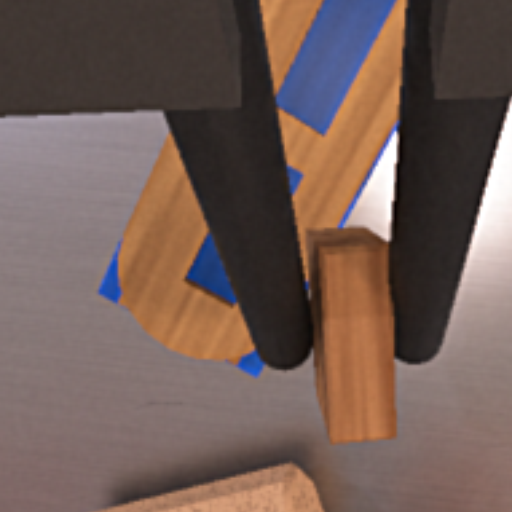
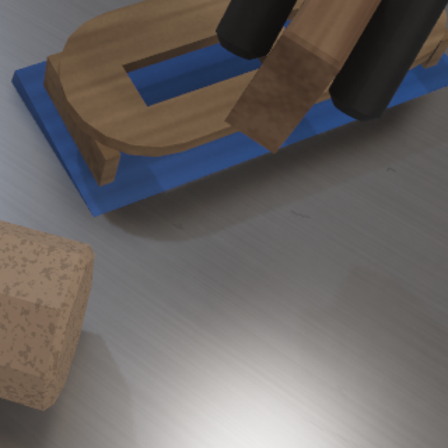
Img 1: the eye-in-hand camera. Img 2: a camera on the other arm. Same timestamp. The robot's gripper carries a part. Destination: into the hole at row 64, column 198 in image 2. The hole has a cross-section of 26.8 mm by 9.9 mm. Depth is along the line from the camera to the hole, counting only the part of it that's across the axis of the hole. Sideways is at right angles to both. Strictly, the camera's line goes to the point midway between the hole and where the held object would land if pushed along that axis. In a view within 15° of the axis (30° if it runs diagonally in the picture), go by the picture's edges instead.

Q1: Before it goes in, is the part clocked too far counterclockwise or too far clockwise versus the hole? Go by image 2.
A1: counterclockwise

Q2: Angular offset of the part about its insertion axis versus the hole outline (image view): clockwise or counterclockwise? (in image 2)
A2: counterclockwise

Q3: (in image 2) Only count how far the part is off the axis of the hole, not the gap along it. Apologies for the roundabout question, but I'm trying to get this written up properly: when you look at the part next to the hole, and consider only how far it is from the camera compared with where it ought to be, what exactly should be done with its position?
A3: Move it farther from the camera

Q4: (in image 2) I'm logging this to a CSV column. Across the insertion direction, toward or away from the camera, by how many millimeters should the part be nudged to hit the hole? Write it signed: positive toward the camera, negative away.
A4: -13.1

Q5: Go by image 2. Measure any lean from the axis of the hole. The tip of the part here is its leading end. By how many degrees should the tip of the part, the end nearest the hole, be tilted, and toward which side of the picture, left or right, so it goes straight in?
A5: 8° to the right

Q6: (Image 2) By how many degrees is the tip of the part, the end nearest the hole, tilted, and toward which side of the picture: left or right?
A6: 8° to the left

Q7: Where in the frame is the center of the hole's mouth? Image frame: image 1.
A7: (242, 229)

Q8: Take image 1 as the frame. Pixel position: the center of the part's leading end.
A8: (339, 312)

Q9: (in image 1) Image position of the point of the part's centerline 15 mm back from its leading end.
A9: (351, 334)

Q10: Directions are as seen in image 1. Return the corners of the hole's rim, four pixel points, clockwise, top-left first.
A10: (251, 142), (304, 174), (233, 308), (183, 281)

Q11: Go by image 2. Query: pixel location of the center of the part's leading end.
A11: (280, 87)

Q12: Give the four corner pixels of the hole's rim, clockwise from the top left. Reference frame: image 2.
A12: (121, 65), (245, 25), (273, 63), (147, 106)

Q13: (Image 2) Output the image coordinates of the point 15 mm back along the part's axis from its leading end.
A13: (320, 32)

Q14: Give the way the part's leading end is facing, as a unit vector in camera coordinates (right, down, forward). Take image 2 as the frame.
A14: [-0.21, 0.59, 0.78]

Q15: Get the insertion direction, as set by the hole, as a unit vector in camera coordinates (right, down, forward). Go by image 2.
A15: [-0.07, 0.62, 0.78]

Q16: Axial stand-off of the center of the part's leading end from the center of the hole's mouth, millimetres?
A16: 17.9 mm

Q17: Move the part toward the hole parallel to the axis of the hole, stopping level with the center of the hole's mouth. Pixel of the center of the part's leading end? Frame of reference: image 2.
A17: (253, 147)

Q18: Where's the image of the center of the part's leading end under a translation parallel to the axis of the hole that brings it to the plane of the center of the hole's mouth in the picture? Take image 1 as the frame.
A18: (340, 285)
